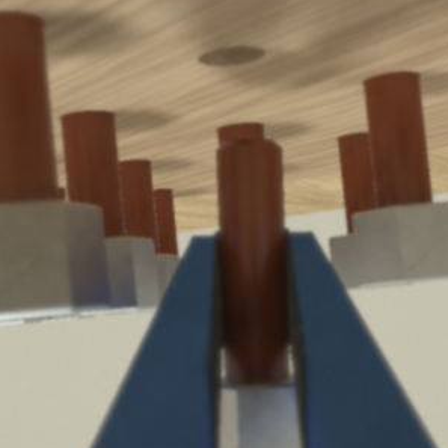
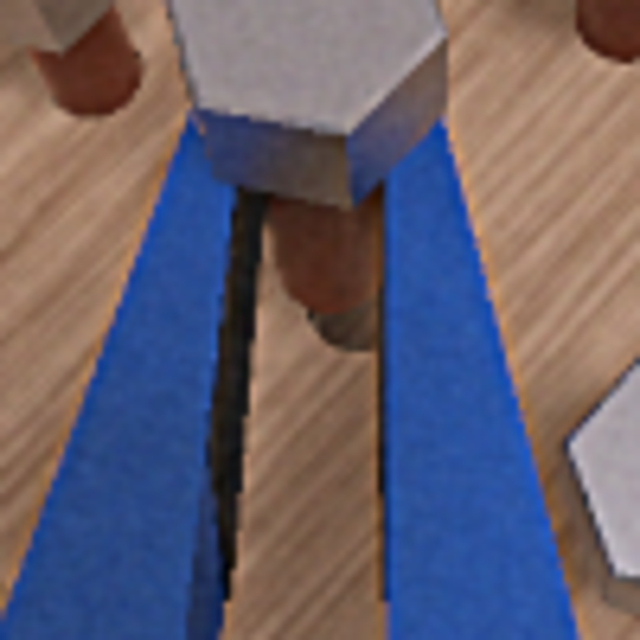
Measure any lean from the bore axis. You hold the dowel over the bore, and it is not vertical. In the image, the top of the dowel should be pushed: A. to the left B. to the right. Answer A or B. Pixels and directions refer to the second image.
A
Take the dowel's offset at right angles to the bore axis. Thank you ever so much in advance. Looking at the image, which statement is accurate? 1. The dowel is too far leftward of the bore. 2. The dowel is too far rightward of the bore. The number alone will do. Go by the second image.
1
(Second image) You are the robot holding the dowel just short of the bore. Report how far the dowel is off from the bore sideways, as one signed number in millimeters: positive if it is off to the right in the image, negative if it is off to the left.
-1.6 mm
